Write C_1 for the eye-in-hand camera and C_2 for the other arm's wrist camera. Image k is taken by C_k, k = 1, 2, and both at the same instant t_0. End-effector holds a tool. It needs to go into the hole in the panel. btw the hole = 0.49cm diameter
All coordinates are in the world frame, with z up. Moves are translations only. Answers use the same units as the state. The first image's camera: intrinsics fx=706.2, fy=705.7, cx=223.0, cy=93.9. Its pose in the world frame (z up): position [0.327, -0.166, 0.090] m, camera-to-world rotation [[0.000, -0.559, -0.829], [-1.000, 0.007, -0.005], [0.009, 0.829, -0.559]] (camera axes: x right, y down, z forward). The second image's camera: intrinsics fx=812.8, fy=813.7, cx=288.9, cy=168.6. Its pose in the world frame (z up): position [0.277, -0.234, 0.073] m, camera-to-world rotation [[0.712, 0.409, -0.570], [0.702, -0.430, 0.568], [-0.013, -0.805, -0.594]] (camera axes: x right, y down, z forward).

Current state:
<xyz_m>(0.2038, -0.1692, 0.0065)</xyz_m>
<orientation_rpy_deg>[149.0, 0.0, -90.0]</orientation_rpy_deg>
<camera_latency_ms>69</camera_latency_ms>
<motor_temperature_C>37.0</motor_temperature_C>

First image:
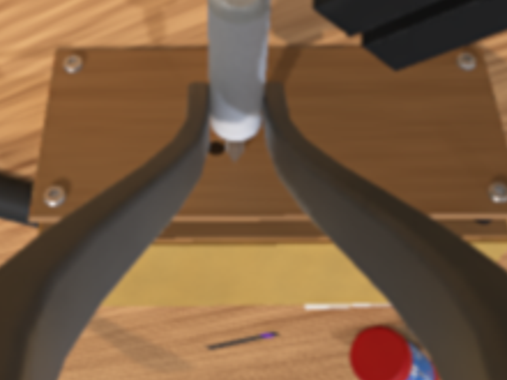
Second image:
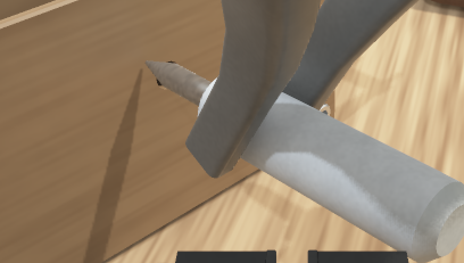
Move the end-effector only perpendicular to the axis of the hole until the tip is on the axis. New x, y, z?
(0.2038, -0.1648, 0.0020)
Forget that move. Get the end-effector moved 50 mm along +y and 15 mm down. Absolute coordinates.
(0.2038, -0.1192, -0.0085)
